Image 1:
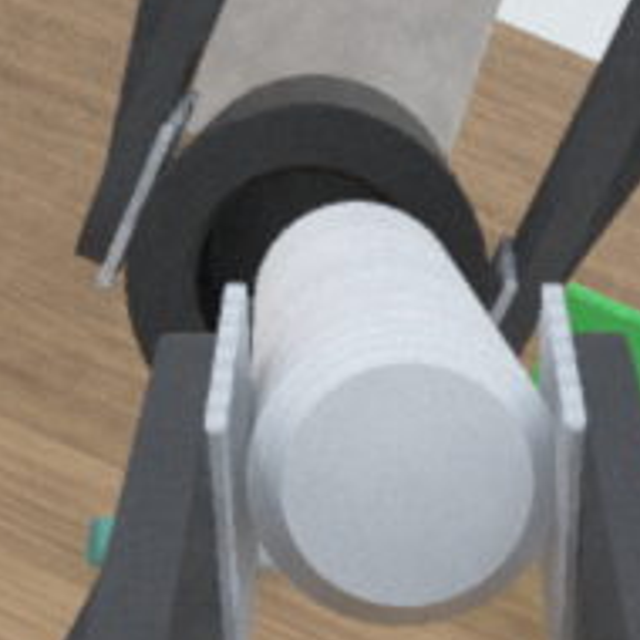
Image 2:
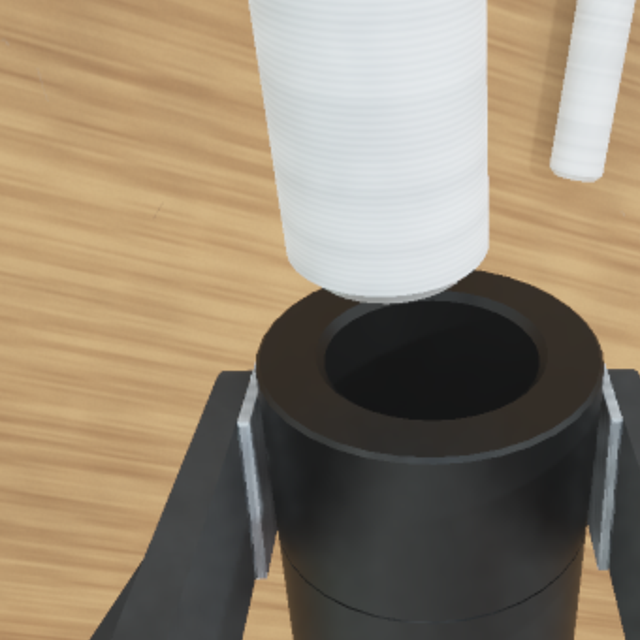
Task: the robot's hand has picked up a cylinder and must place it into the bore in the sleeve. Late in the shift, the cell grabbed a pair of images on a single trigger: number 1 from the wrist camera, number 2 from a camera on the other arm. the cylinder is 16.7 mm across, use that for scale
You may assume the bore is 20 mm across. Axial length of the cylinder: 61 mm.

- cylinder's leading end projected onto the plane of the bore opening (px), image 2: (394, 363)
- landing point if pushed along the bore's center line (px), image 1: (356, 281)
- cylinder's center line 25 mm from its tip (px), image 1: (372, 357)
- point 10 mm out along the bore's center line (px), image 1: (307, 306)
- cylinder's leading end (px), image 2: (390, 261)
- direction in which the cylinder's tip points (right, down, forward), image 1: [-0.16, -0.25, 0.96]
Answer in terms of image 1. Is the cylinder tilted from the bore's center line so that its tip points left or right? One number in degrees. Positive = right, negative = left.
-2
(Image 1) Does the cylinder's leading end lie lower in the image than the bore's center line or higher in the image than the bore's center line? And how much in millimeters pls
0.4 mm higher
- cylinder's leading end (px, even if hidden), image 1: (357, 301)
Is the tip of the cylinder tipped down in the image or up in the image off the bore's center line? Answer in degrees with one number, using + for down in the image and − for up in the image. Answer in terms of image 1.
0
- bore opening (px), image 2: (432, 349)
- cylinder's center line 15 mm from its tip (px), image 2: (376, 88)
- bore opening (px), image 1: (309, 287)
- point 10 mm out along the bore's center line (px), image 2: (431, 254)
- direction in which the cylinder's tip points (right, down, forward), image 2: [-0.03, 0.77, 0.64]
